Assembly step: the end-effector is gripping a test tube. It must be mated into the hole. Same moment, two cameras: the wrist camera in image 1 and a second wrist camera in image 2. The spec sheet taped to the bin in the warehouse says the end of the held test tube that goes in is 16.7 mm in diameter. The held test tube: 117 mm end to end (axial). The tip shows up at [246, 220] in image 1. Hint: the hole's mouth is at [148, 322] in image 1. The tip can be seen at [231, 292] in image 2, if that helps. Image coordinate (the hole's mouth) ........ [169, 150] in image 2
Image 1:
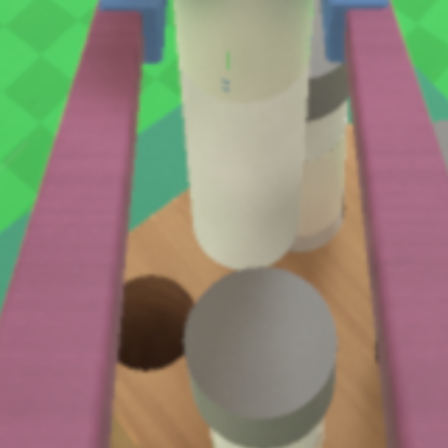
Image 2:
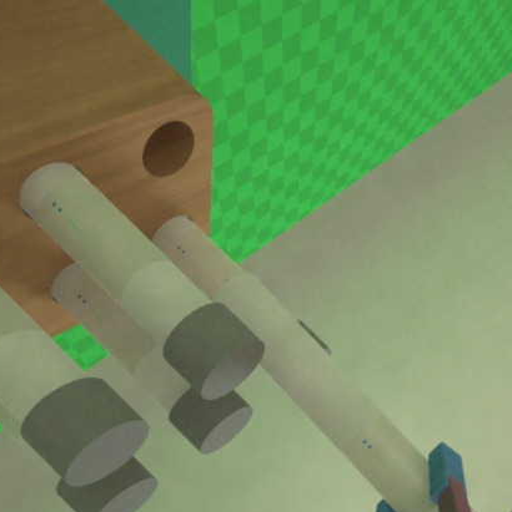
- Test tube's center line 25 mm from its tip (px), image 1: [245, 153]
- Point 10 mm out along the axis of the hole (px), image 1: [143, 300]
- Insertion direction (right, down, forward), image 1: [0.04, 0.63, 0.78]
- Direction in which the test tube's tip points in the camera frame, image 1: [0.01, 0.59, 0.80]
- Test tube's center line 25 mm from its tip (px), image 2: [287, 352]
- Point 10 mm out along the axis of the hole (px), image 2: [193, 173]
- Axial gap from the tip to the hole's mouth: 37.8 mm
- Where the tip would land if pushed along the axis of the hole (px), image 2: [142, 205]
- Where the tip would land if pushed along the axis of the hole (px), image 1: [253, 311]
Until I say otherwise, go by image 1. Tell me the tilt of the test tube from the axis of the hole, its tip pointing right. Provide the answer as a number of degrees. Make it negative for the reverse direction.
-1
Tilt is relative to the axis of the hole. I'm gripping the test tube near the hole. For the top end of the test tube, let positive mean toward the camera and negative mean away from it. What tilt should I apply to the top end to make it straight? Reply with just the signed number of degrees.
-3
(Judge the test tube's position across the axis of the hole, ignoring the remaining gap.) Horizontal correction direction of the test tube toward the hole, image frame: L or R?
L
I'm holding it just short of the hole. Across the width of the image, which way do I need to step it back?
To the left.
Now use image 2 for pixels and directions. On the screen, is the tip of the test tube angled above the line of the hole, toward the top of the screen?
Yes
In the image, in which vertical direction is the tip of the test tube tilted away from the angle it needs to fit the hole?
Up
